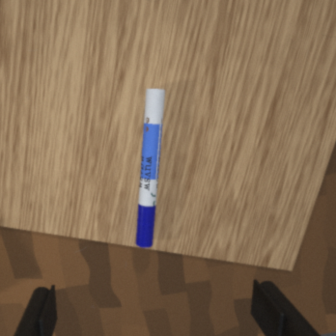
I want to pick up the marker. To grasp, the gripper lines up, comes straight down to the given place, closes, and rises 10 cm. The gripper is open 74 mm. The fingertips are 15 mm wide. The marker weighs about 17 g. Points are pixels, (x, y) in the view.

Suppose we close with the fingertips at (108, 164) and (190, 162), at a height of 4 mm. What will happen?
It's held firmly, and lifts cleanly.
